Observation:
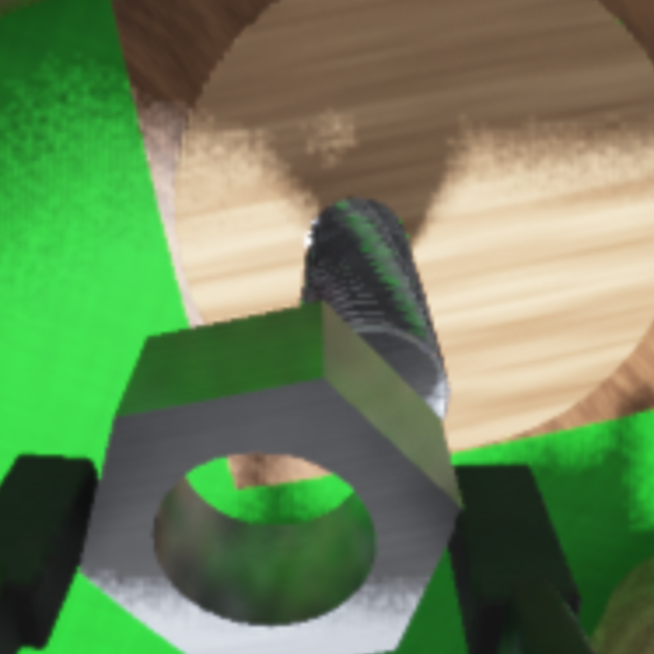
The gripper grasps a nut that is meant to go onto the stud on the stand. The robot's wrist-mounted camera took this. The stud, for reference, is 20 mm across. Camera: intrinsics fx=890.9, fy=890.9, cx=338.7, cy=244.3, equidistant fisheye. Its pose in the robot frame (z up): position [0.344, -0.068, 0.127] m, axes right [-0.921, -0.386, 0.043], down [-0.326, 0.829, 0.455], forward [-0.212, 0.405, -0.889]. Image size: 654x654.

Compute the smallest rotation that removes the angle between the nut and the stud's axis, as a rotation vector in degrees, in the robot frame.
[2, 2, 0]
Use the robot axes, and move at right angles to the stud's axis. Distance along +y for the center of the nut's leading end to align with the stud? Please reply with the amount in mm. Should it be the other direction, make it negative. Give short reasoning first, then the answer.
Move right ≈ 11.1 mm, along [-0.93, -0.36, 0.04]
Move to the far side ≈ -0.1 mm, along [-0.35, 0.92, 0.19]
y: 11.1 × -0.36 + -0.1 × 0.92 = -4.1 mm
Answer: -4.1
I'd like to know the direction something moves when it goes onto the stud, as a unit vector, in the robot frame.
[-0.11, 0.16, -0.98]
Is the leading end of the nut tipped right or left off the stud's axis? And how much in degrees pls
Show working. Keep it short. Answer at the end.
Leading end at (272, 449)
10 mm back along its center line: (267, 503)
If it were straight, that would be at (265, 499)
The difference has a component of 1.6 px right
At about 10.18 px/mm, that's 1.6 / 10.18 = 0.2 mm
Its tail end leans asin(0.2 / 10) = 1° that way, so its leading end points left
Answer: left, 1°
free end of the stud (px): (370, 401)
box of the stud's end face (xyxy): [295, 331, 445, 465]
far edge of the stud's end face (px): (367, 465)
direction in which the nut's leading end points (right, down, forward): [-0.02, -0.32, 0.95]
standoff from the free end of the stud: 12.3 mm
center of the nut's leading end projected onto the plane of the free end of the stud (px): (278, 399)
